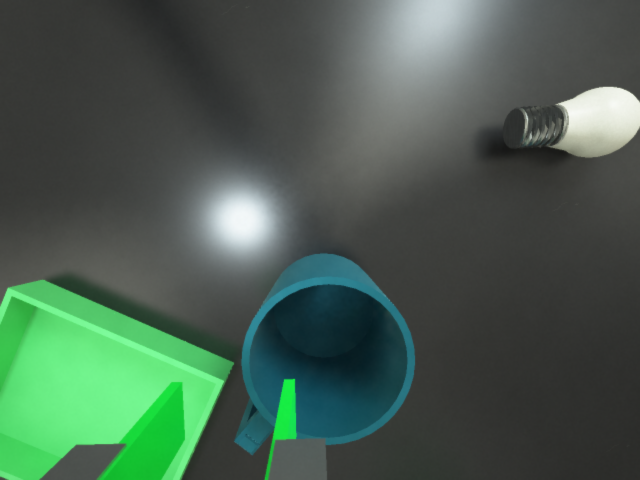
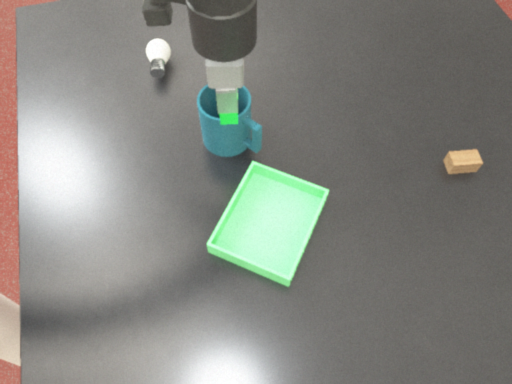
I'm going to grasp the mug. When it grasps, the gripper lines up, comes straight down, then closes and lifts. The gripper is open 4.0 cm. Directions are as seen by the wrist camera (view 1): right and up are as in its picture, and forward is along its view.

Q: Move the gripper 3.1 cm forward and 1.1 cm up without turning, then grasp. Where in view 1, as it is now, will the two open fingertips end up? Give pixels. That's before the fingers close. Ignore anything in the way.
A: (211, 354) and (292, 352)

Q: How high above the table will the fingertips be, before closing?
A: 7.7 cm

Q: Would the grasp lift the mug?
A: Yes

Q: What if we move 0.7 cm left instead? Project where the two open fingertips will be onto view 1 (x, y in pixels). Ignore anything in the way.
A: (165, 410) and (266, 407)

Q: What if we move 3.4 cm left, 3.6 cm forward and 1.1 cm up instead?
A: (147, 351) and (226, 349)

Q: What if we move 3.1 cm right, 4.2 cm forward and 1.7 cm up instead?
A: (275, 335) and (351, 333)
